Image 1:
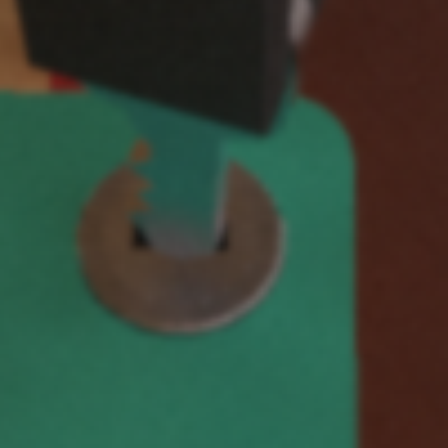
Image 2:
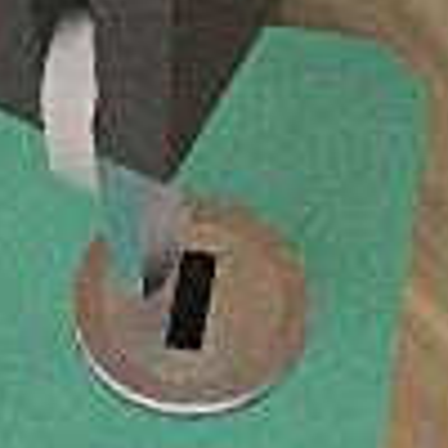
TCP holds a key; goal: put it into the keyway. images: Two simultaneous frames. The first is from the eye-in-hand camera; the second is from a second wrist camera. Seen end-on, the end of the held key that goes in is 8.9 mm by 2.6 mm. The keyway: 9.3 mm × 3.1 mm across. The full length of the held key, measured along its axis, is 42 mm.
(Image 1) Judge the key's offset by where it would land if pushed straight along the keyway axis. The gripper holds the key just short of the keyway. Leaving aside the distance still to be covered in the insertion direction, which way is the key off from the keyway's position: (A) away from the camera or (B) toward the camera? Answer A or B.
B
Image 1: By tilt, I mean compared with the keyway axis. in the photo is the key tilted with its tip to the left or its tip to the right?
left
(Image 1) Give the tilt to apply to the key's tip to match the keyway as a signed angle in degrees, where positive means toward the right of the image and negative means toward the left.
+2°
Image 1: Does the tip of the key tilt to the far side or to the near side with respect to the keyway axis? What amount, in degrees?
0°
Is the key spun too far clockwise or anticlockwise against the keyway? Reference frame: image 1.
clockwise
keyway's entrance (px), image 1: [180, 235]
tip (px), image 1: [172, 243]
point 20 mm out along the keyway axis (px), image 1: [174, 115]
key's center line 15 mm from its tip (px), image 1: [174, 154]
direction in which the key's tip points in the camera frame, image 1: [-0.04, 0.33, 0.94]
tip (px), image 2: [156, 267]
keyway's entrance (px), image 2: [191, 300]
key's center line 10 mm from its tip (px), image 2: [152, 203]
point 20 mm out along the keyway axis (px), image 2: [190, 163]
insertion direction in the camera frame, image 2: [0.00, 0.34, 0.94]
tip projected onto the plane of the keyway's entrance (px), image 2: [157, 289]
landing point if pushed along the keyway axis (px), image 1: [173, 262]
